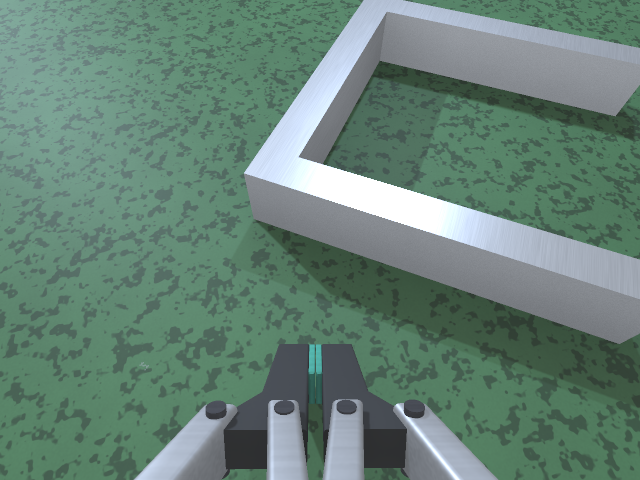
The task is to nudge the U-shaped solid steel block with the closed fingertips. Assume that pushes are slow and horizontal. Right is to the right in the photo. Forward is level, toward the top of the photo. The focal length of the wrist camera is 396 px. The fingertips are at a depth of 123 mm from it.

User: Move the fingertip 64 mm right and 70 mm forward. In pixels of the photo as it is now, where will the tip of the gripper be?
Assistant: (472, 188)

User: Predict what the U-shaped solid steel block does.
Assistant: It slides, and turns counterclockwise by about 20° (seen from above).

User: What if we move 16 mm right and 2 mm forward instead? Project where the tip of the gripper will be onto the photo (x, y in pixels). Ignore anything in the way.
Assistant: (365, 352)
